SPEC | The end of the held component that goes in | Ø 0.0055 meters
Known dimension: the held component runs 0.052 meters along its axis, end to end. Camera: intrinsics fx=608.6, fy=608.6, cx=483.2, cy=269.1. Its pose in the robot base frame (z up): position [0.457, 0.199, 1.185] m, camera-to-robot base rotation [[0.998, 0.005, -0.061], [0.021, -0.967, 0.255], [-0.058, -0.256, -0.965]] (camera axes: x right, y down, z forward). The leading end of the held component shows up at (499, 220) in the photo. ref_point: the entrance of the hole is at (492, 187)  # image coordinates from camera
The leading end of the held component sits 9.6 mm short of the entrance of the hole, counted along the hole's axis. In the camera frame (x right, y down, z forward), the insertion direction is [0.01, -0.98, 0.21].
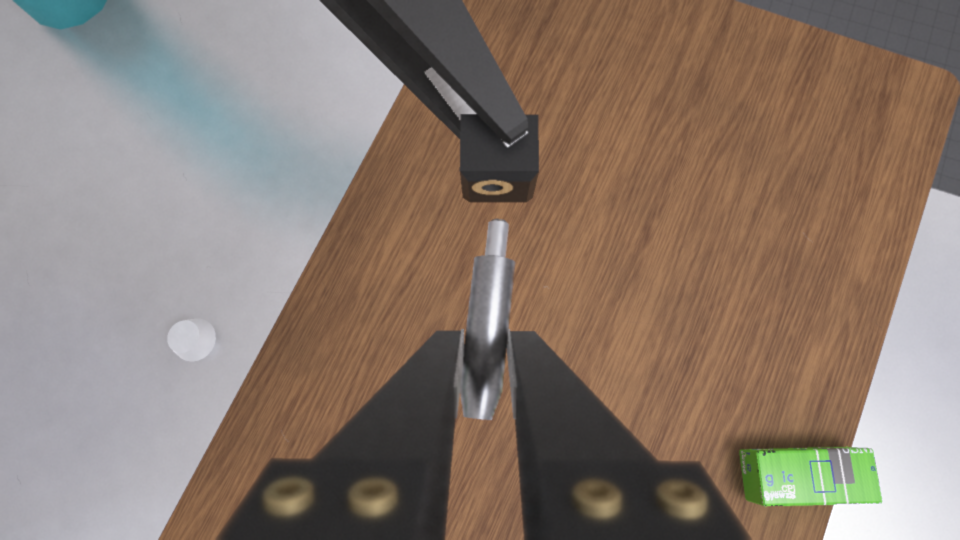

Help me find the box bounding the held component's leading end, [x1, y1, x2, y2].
[492, 218, 506, 223]
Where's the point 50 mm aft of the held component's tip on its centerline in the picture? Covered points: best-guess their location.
(478, 411)
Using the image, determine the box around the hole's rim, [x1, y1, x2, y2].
[481, 183, 503, 191]
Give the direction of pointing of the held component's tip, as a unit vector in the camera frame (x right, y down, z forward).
[0.11, -0.97, 0.21]
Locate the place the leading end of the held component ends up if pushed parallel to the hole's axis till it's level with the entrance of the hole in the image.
(499, 186)
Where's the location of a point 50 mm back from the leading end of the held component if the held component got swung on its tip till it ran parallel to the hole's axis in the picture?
(499, 413)
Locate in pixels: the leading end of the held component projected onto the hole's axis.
(492, 221)
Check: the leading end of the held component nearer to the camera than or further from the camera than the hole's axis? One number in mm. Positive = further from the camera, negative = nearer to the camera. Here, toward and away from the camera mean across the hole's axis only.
-1
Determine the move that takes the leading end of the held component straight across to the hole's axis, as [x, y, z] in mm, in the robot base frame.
[-1.9, 0.0, -0.7]
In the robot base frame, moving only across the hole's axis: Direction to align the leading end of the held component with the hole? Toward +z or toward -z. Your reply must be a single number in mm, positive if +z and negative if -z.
-1
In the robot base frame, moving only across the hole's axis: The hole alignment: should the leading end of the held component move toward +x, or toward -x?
-x
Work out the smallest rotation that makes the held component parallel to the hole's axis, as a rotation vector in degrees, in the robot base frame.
[0, 0, 6]
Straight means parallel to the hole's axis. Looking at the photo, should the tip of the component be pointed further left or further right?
It should be pointed further left.
